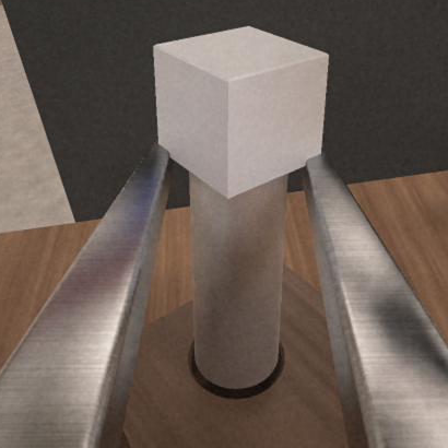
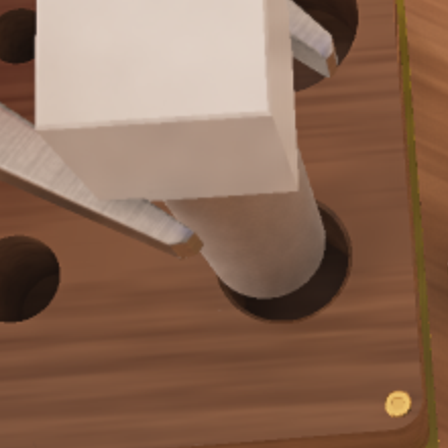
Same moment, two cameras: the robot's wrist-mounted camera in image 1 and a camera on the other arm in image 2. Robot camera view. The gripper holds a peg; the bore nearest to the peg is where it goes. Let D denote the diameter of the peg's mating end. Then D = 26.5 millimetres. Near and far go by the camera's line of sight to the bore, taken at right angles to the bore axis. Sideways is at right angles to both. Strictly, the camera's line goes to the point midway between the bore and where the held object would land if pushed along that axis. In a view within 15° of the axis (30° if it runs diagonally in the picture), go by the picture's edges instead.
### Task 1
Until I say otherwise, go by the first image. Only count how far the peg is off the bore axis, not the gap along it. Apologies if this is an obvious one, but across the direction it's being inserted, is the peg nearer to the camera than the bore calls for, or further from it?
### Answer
nearer
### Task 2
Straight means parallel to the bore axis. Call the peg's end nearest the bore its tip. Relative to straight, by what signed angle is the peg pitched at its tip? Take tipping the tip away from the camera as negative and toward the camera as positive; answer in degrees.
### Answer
+2°
